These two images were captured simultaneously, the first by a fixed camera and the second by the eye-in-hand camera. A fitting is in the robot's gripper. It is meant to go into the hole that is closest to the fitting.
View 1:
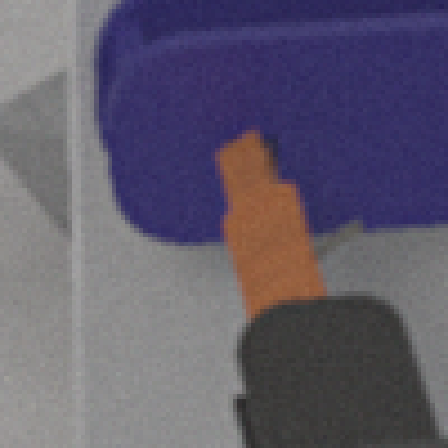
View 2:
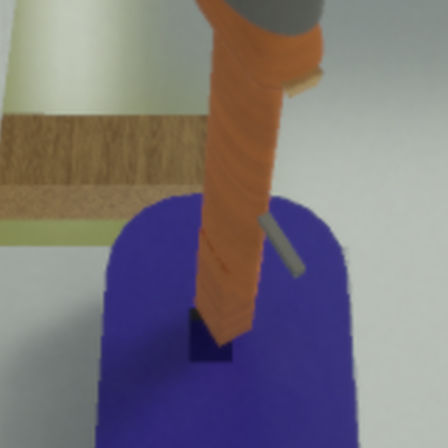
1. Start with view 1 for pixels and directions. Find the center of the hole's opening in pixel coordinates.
(251, 155)
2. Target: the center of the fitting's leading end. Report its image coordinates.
(243, 153)
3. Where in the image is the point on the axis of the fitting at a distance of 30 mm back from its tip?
(280, 281)
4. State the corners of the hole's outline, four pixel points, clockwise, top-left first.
(226, 140), (277, 136), (276, 171), (226, 175)
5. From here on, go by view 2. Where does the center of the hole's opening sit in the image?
(210, 335)
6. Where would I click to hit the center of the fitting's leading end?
(222, 317)
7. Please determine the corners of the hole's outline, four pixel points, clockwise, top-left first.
(189, 308), (232, 308), (232, 362), (188, 362)
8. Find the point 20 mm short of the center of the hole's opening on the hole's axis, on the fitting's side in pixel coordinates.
(209, 243)
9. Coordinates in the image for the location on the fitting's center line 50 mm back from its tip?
(251, 26)
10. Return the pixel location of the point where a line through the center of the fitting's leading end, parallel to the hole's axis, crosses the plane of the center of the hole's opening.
(222, 323)
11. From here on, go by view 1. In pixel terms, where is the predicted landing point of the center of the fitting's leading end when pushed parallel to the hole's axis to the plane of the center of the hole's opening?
(241, 146)
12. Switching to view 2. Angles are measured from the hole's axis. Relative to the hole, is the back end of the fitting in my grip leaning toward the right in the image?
Yes
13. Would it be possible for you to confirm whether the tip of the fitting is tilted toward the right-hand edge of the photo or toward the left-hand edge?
It is tilted toward the left-hand edge.
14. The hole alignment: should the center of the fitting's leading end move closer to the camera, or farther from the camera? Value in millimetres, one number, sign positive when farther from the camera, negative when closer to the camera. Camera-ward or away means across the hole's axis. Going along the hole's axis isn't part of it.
-1.2
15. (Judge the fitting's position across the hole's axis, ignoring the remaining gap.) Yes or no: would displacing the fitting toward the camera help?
Yes
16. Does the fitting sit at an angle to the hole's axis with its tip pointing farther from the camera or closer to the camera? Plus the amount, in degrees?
Closer, 1 degree
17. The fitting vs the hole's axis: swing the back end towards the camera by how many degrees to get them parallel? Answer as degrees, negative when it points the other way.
1
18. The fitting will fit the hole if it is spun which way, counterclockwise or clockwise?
clockwise
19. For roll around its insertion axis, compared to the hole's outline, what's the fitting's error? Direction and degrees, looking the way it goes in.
Counterclockwise 30°
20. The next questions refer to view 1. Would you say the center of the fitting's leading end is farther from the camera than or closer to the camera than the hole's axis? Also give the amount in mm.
Closer, 1.5 mm
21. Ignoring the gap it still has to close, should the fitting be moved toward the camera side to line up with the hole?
No
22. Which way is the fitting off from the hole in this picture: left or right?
left
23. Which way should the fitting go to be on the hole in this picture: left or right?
right
